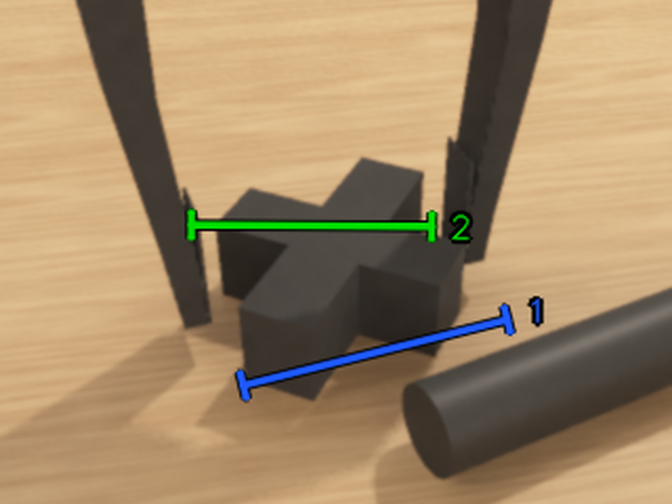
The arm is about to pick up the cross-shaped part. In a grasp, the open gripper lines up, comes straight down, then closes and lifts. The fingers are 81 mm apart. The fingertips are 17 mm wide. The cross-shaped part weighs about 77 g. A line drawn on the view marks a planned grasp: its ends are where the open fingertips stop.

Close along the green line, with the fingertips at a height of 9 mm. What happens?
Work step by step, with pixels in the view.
Open fingertips: (191, 224) and (431, 226)
Way in: clear.
The fingers overlap it by 19 mm from their tips.
Width at the pads: 23 mm
Once gripped, the pads press on it head-on.
Weight: about 77 g
Center of mass: (339, 269), 29 mm horizontally from the middle of where it's gripped
The pads can hold that.
Answer: It's held firmly, and lifts cleanly.
